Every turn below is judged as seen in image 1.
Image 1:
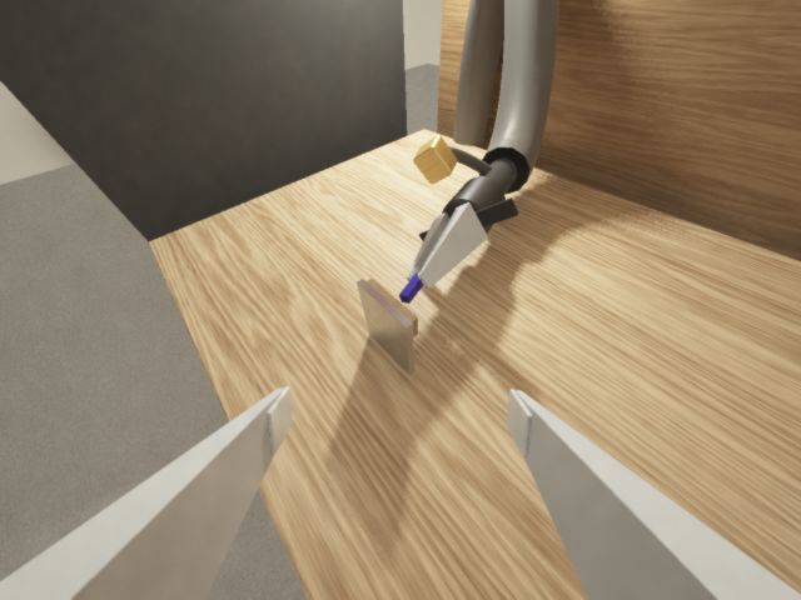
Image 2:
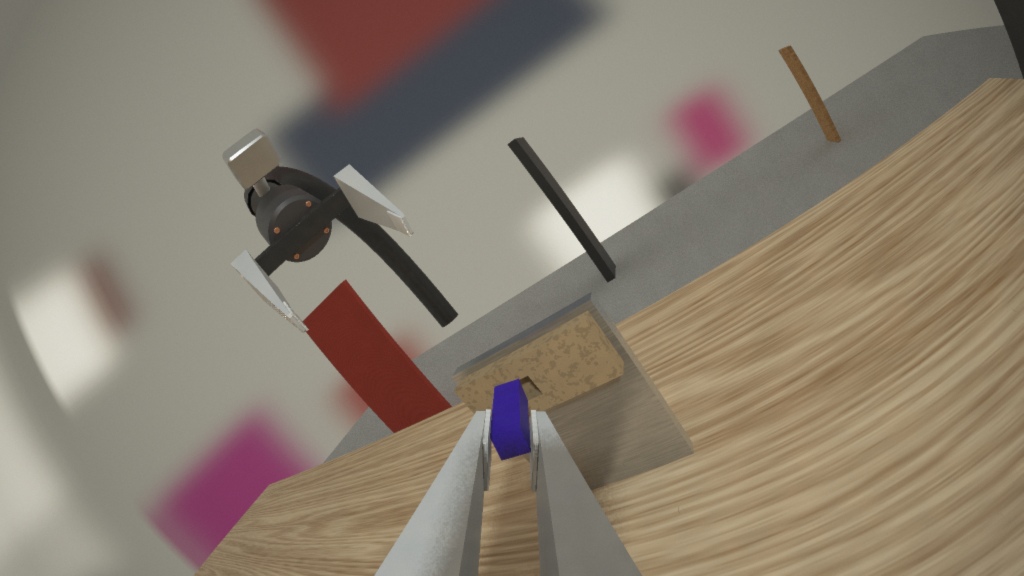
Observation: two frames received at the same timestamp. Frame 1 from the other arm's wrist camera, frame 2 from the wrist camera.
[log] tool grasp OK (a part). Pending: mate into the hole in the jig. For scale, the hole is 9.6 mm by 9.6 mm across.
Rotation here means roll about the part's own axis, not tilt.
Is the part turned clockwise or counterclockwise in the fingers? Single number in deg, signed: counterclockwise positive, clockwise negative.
-21.2
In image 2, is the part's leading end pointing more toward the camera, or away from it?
Away
